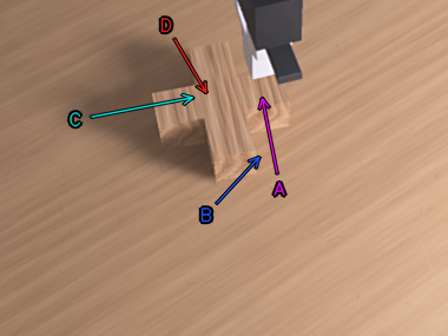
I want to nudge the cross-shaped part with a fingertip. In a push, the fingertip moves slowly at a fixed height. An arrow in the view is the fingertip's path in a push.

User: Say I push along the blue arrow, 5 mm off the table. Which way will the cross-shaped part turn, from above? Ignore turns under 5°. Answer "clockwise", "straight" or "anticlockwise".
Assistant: anticlockwise
